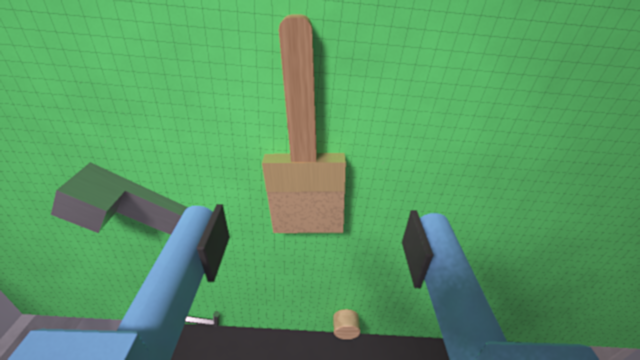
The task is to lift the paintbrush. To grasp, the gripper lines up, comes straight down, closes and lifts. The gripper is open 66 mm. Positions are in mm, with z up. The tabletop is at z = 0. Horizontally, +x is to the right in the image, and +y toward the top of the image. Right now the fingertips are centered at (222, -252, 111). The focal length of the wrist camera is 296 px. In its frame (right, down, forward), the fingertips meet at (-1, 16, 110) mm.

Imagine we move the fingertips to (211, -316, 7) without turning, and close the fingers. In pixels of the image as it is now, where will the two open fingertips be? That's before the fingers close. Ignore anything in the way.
(263, 188) and (348, 191)

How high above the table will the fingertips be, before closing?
7 mm

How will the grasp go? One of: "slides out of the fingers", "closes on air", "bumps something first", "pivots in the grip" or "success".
success
